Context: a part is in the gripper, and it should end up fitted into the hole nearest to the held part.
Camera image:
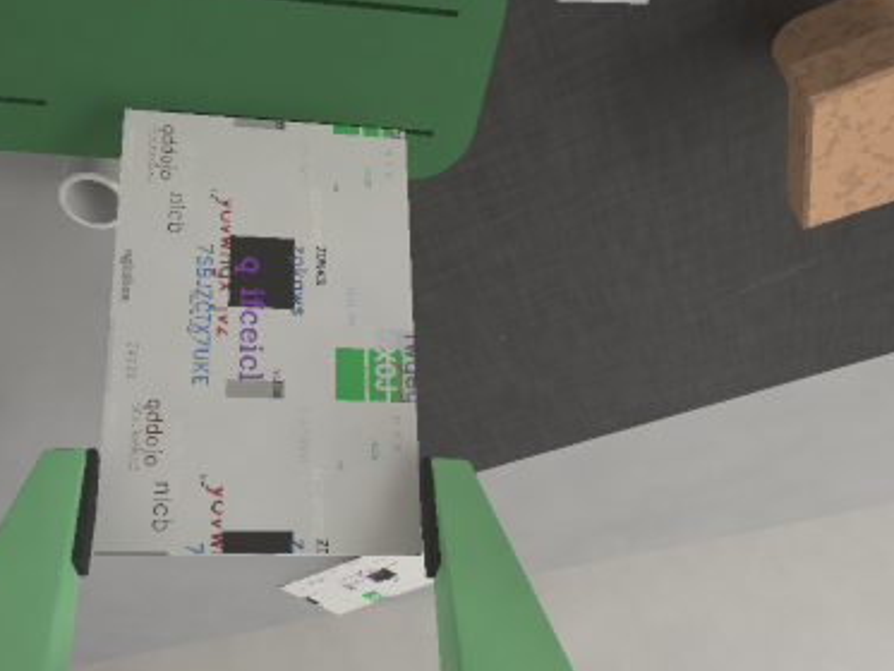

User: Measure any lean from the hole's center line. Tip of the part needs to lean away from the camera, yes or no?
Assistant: Yes

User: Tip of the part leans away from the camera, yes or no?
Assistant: No

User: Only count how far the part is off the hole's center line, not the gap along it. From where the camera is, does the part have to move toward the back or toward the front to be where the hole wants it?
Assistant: back

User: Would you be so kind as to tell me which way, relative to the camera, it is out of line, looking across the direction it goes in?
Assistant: Toward the camera

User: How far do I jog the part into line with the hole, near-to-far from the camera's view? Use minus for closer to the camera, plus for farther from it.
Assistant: +5 mm

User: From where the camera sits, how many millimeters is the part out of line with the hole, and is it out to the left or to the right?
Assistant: 7 mm, to the left
